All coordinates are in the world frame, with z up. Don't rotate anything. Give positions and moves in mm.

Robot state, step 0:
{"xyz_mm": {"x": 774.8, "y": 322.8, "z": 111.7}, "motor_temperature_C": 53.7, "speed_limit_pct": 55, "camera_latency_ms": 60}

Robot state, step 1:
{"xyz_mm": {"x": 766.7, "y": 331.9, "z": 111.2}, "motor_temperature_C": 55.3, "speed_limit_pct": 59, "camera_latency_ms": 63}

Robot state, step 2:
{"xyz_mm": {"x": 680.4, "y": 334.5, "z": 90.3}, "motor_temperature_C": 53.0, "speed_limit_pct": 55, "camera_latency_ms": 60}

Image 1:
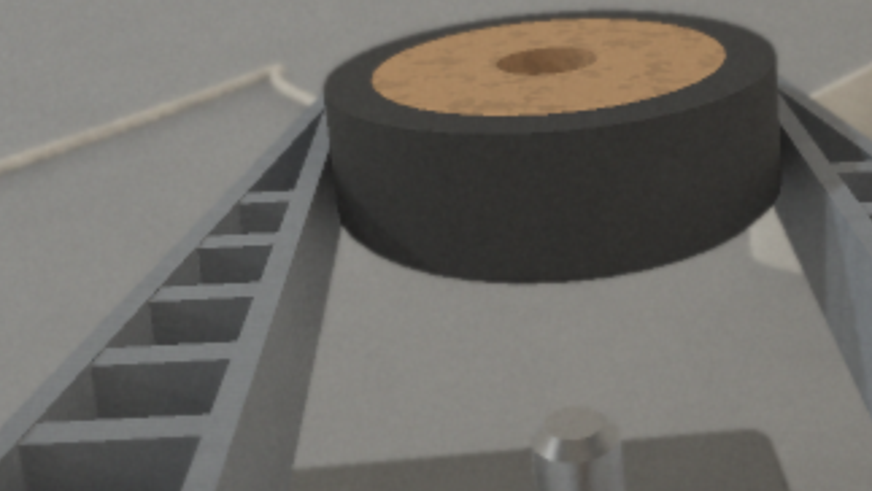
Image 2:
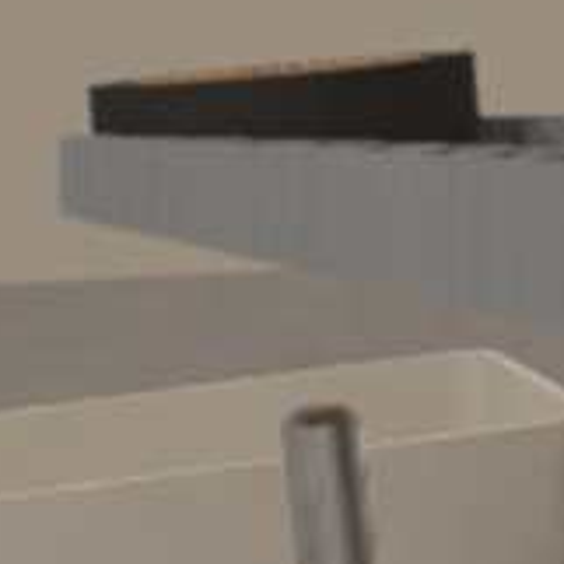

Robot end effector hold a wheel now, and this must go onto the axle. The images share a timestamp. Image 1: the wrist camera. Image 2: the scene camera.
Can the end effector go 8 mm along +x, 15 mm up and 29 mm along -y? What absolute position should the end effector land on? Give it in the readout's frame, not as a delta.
{"x": 688.4, "y": 305.5, "z": 105.3}
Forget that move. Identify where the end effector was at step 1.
{"x": 766.7, "y": 331.9, "z": 111.2}
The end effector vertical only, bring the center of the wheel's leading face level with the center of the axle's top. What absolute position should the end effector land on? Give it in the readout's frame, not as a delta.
{"x": 680.4, "y": 334.5, "z": 65.1}
